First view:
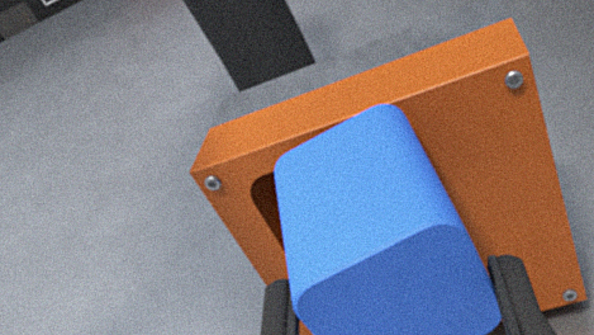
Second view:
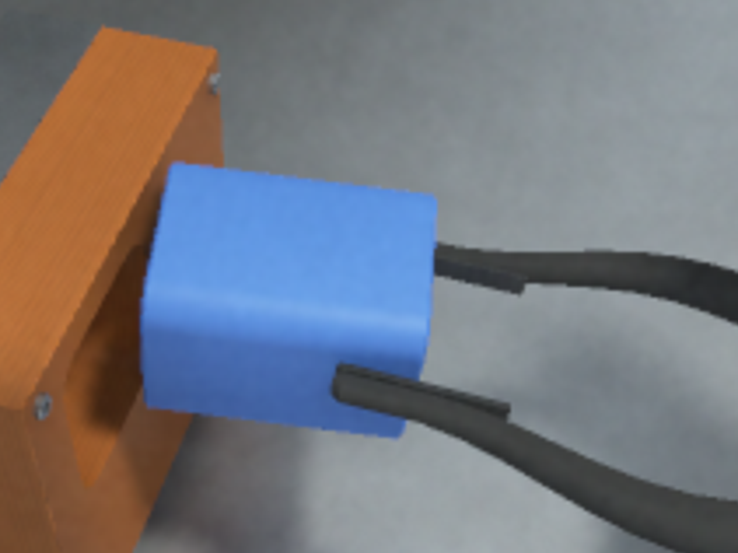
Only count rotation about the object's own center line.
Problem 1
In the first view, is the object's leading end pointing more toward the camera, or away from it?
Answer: away

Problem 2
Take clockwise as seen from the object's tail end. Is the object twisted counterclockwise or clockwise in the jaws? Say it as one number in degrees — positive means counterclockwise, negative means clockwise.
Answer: 20
